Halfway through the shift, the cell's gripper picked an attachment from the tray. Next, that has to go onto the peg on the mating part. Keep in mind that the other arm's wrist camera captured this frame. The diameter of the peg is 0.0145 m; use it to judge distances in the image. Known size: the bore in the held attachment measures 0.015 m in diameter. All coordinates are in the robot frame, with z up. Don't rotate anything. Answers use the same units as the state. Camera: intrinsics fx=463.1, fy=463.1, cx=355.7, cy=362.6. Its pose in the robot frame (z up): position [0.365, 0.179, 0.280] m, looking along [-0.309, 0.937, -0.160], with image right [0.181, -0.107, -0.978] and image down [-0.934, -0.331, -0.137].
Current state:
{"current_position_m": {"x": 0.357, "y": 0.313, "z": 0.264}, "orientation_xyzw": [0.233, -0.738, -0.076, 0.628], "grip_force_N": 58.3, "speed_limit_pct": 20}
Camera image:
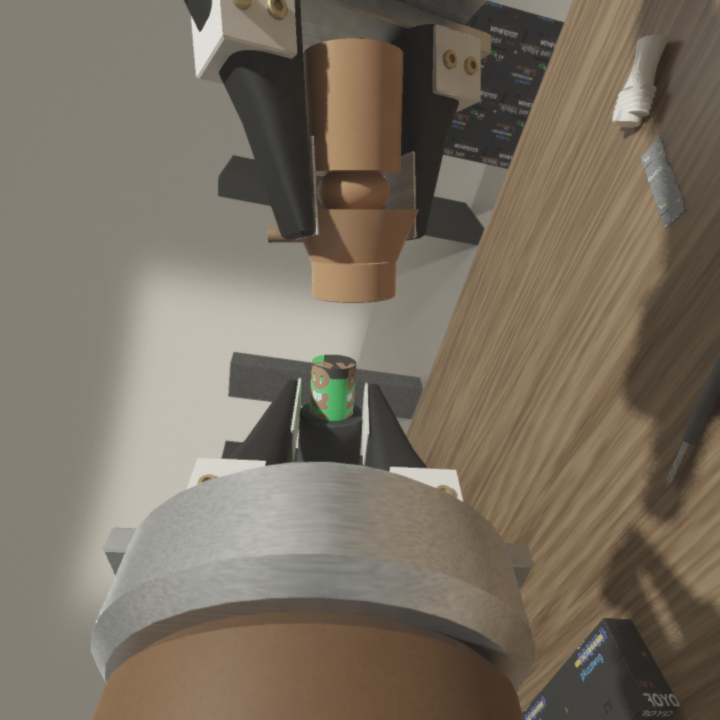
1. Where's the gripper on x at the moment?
0.357
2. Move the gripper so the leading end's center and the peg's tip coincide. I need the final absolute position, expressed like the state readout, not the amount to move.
{"x": 0.333, "y": 0.320, "z": 0.266}
